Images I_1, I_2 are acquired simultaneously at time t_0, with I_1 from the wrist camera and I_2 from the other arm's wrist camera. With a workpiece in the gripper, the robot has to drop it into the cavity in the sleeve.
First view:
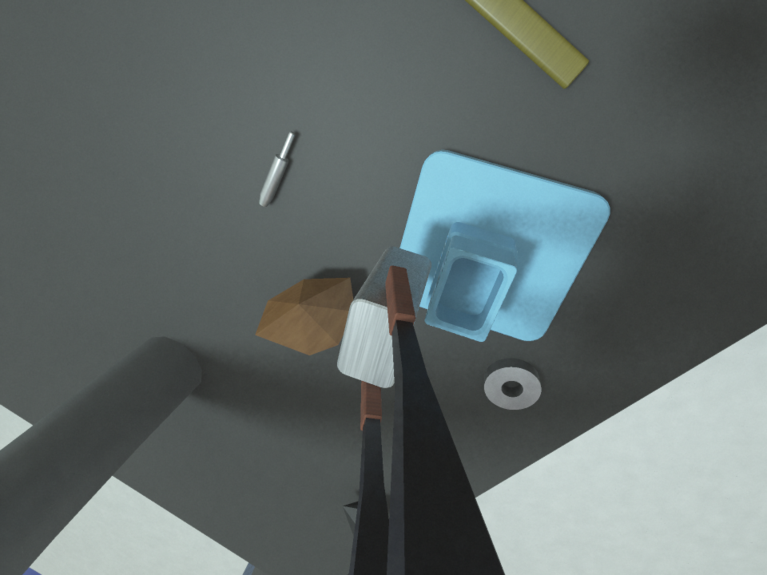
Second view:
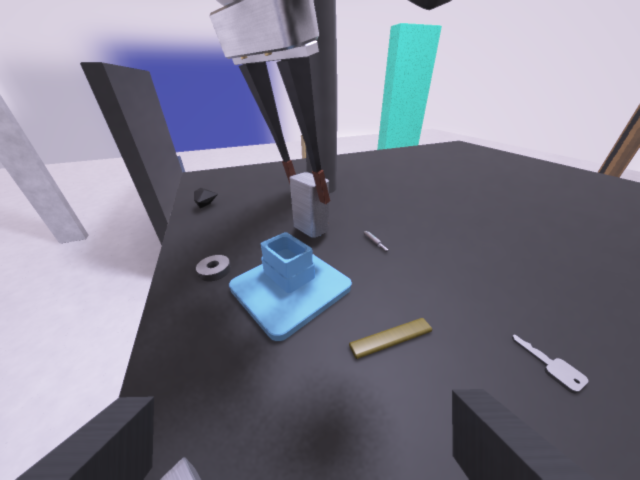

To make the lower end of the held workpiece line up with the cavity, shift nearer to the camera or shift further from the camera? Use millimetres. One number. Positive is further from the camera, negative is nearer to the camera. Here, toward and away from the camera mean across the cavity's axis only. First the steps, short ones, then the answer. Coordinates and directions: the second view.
The second view: tip at [310, 228], cavity at [285, 246]
The first view: tip at [400, 283], cavity at [467, 297]
Let g be the gap along the axis, d the offset away from the second view's camera, and s the offset to the right in the second view
s ≈ 29.8 mm
In the second view it looks 17.4 mm out along the axis: 0.83 g + 0.56 d - 0.04 s = 17.4
In the first view it looks -36.1 mm across the axis (right is positive): -0.78 d - 0.62 s = -36.1
Solving: g = 7.2 mm, d = 22.6 mm
=> -22.6

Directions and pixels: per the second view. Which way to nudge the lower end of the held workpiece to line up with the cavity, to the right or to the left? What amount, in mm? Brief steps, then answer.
Tip at [310, 228], cavity at [285, 246]
Gap along the axis ≈ 7.2 mm
Pushed straight in, it lands at [311, 233]
Its miss has a component of 26.0 px to the right
Scale that way ≈ 0.87 px/mm
Offset = 26.0 / 0.87 = 29.9 mm
=> 29.9 mm left

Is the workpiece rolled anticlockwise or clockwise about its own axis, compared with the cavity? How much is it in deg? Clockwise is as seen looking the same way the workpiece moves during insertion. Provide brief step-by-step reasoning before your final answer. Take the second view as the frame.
Across its tip, its midline runs from [302, 232] to [318, 224]
Matched to the cavity, that would run from [302, 232] to [318, 224]
So it's rolled about 0°
=> 0 degrees
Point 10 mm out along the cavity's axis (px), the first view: [467, 306]
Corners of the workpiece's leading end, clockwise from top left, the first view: [387, 245], [432, 259], [412, 318], [372, 304]
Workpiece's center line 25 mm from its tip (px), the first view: [391, 305]
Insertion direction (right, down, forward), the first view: [0.23, -0.44, 0.87]
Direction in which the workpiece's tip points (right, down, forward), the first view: [0.23, -0.44, 0.87]
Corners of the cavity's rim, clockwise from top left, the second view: [264, 243], [285, 234], [307, 248], [286, 259]
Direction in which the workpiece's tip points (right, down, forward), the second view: [0.01, 0.84, 0.55]
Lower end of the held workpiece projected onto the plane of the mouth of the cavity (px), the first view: [403, 277]
